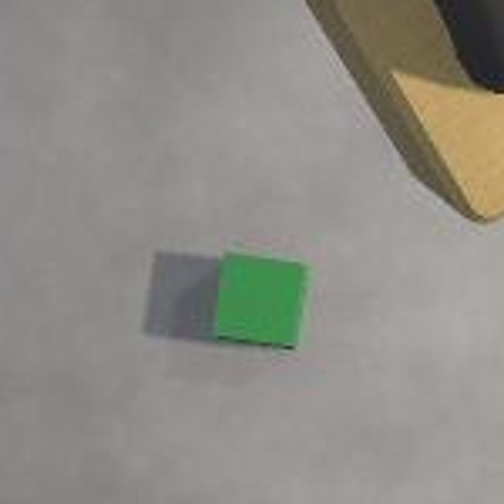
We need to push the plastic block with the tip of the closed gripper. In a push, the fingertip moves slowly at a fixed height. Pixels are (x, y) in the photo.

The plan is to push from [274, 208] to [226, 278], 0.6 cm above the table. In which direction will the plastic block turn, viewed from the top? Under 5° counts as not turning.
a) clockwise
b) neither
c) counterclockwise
c
